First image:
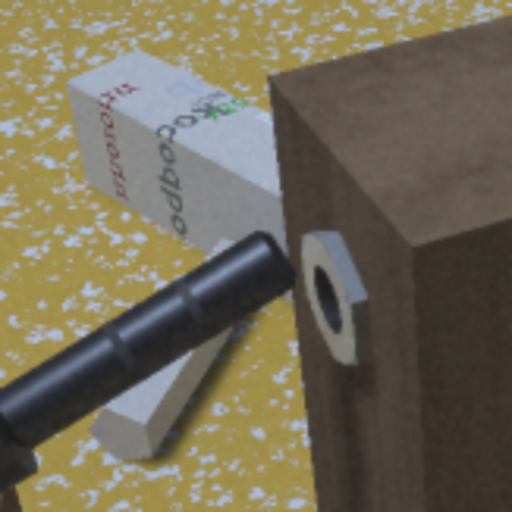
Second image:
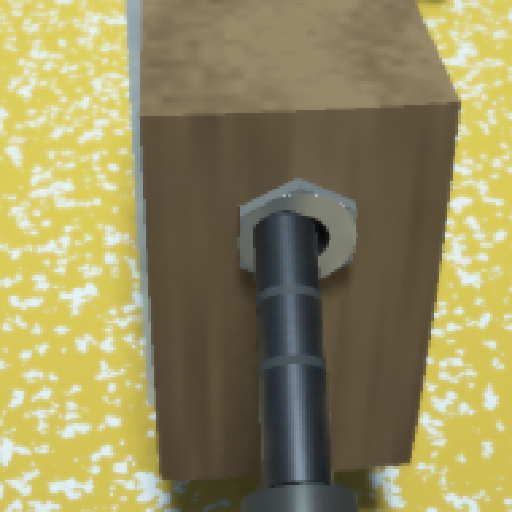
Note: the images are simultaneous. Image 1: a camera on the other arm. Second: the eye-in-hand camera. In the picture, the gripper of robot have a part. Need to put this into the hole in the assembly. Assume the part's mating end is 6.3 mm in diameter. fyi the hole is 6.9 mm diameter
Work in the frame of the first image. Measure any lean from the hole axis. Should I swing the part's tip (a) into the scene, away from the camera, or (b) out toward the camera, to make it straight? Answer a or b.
a
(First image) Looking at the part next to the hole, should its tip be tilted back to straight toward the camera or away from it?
Its tip should be tilted back away from the camera.
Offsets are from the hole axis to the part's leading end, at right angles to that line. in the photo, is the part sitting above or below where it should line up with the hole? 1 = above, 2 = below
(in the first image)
1
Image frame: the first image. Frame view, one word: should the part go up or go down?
down
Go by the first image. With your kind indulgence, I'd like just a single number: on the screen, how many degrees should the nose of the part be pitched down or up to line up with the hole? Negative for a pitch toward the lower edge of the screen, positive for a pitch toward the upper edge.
-15°
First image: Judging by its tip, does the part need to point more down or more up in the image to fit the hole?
down
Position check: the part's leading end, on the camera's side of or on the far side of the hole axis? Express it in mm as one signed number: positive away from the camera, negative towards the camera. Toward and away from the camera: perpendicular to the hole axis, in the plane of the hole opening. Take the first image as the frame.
-1.5
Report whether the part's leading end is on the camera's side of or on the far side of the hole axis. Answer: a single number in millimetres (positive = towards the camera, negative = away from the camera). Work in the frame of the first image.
1.5
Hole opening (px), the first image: (328, 299)
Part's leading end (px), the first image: (284, 253)
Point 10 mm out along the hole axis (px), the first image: (227, 329)
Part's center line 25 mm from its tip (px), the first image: (52, 396)
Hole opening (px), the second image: (297, 240)
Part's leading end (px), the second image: (283, 221)
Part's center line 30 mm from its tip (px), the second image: (299, 500)
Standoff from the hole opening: 3.2 mm
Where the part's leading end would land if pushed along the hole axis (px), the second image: (280, 203)
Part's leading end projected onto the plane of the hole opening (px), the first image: (315, 244)
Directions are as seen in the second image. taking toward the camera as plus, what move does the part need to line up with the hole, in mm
-5.4 mm
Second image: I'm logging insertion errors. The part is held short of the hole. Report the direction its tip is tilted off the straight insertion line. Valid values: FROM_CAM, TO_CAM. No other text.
TO_CAM
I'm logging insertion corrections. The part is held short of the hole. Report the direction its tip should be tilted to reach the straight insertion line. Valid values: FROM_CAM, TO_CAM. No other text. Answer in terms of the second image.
FROM_CAM
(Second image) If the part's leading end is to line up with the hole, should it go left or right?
Right
